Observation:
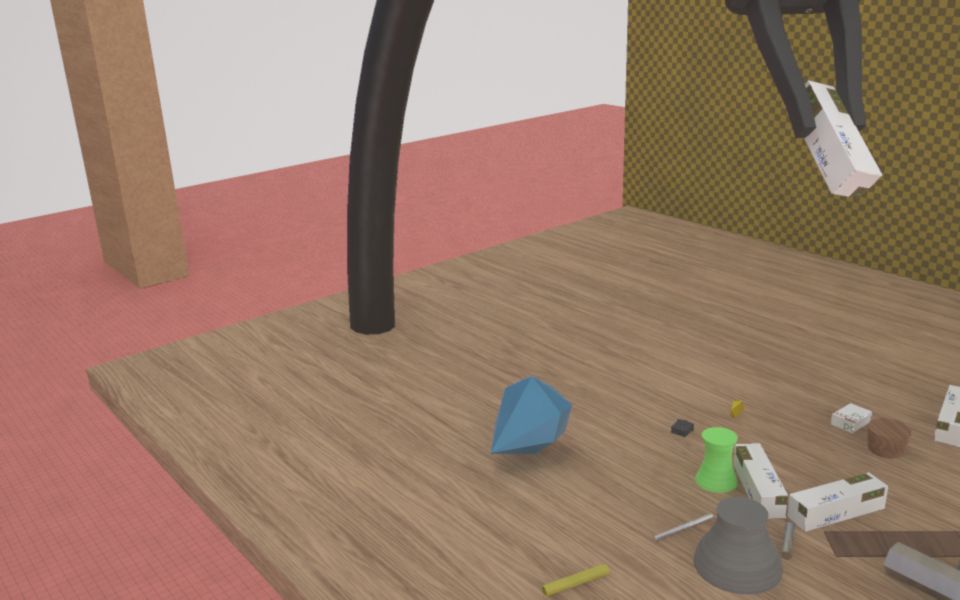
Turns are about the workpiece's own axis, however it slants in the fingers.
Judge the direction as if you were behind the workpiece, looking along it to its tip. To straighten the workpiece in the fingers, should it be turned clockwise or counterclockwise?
Clockwise
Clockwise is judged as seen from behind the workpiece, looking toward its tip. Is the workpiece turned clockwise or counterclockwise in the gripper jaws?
Counterclockwise
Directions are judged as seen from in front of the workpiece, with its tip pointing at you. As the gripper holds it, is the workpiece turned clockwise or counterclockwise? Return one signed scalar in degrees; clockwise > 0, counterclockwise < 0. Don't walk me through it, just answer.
17.9
